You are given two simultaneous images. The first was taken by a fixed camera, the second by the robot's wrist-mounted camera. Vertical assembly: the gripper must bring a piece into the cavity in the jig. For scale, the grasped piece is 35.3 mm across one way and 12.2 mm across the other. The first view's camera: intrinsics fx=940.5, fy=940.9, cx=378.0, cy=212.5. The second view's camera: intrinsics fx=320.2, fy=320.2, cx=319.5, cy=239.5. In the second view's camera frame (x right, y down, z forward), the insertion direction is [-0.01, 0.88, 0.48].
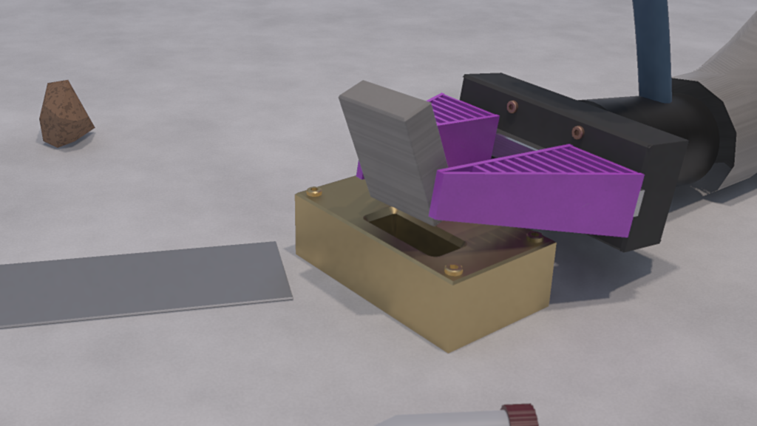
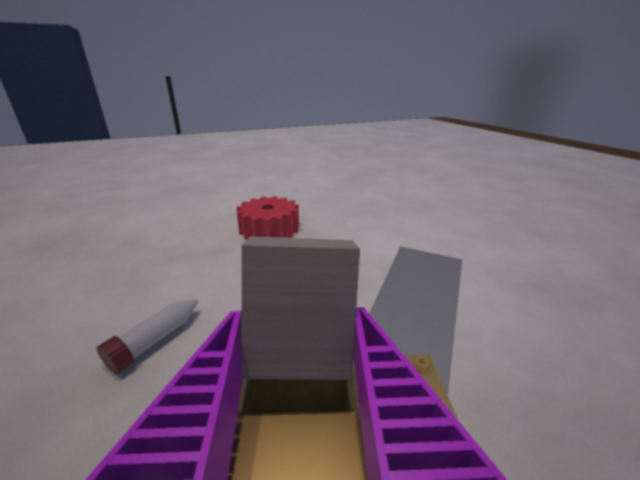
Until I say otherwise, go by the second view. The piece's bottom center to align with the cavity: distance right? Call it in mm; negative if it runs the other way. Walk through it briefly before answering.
Bottom at x=297, y=370, cavity at x=296, y=390
Gap along the axis ≈ 10.5 mm
Pushed straight in, it lands at x=298, y=390
Its miss has a component of 1.8 px right
Scale that way ≈ 2.85 px/mm
Offset = 1.8 / 2.85 = 0.6 mm
Answer: -0.6
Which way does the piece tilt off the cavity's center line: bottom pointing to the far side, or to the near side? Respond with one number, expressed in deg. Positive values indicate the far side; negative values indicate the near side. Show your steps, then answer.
If it were straight, the piece would be seen about 39° from end-on
It's seen about 58° from end-on
Its rear end leans 58 - 39 = 19° to the far side, so its bottom points to the near side
Answer: -19
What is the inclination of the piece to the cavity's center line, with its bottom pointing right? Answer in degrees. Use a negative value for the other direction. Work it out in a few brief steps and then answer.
Bottom at x=297, y=370
30 mm back along its center line: x=300, y=284
If it were straight, that would be at x=295, y=299
The difference has a component of 6.3 px right
At about 3.27 px/mm, that's 6.3 / 3.27 = 1.9 mm
Its rear end leans asin(1.9 / 30) = 4° that way, so its bottom points left
Answer: -4
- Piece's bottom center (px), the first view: x=413, y=203
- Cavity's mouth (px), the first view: x=413, y=230
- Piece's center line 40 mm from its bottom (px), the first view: x=385, y=108
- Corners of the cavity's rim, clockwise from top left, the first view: x=366, y=217, x=395, y=208, x=463, y=243, x=434, y=255
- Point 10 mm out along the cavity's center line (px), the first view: x=414, y=205
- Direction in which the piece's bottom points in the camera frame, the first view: [0.26, 0.79, 0.56]
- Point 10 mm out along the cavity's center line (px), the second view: x=295, y=371
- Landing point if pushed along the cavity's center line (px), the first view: x=412, y=229
